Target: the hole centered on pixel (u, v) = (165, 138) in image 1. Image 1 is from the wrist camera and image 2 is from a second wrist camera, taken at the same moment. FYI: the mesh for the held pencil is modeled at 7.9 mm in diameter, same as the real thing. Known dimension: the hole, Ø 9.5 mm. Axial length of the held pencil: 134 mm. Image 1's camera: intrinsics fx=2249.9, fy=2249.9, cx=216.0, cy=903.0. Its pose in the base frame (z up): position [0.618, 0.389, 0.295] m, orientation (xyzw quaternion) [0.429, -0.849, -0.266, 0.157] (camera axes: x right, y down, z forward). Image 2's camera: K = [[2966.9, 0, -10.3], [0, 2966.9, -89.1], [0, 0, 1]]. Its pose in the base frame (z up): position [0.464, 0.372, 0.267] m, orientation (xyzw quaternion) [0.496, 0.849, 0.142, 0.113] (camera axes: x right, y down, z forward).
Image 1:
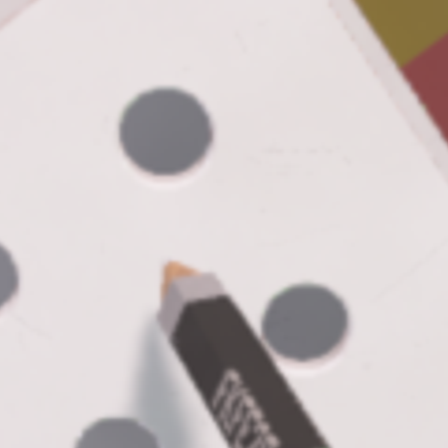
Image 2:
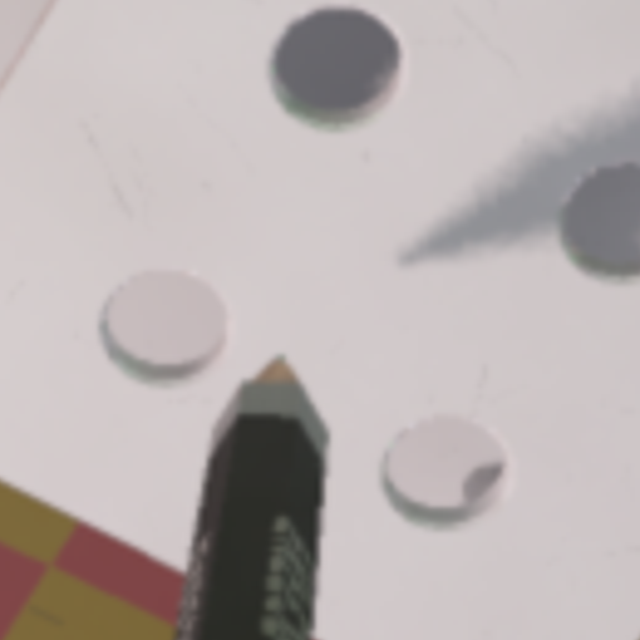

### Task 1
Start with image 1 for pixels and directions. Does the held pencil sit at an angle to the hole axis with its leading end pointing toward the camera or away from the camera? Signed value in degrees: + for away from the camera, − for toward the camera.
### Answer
0
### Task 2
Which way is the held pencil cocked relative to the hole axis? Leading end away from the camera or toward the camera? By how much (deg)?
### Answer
0°
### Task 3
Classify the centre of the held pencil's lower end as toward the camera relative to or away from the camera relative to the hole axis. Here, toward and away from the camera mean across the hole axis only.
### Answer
Away
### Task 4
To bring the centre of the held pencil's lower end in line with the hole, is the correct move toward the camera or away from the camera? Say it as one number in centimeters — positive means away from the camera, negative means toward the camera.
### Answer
-0.9
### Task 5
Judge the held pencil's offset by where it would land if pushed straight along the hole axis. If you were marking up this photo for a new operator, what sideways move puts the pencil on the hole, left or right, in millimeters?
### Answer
Right, 1 mm
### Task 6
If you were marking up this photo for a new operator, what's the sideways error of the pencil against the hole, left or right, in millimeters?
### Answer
Left, 1 mm
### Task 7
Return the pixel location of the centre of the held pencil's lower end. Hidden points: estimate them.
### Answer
(166, 260)
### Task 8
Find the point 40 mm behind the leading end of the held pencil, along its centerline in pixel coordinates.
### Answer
(261, 418)
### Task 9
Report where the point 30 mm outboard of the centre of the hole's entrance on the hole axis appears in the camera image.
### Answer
(172, 241)
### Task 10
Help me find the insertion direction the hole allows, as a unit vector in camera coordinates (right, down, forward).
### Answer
[-0.04, -0.59, 0.81]
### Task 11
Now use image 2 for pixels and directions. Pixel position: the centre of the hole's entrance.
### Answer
(167, 328)
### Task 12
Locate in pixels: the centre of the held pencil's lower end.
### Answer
(280, 359)
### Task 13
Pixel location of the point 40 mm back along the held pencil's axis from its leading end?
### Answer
(249, 590)
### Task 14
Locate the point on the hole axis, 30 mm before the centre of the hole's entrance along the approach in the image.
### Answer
(169, 546)
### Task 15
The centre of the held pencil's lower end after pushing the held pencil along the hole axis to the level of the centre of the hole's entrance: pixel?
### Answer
(275, 289)
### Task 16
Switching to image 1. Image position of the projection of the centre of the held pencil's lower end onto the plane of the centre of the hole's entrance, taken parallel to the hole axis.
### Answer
(164, 224)
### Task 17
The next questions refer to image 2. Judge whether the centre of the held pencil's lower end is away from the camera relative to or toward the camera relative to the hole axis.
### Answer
Toward
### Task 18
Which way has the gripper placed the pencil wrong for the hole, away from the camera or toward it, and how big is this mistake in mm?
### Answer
Toward the camera, 3 mm.
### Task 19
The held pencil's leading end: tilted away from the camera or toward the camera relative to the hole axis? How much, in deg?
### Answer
Away, 10°
